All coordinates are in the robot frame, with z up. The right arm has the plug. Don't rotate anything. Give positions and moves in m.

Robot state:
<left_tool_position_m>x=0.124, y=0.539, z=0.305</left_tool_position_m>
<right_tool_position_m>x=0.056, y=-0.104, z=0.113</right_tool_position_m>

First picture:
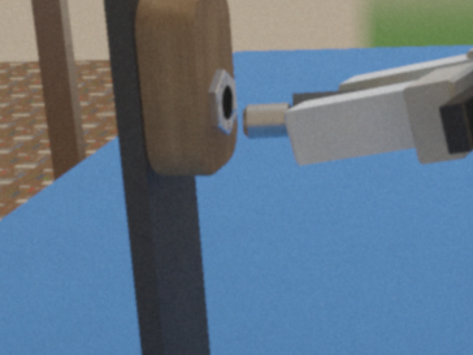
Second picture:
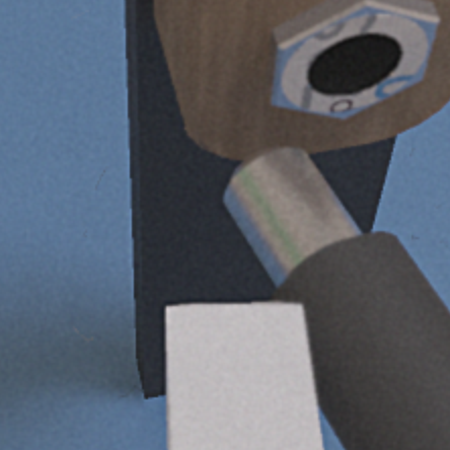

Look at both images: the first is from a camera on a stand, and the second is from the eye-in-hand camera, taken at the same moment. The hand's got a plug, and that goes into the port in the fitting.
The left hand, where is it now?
x=0.124, y=0.539, z=0.305
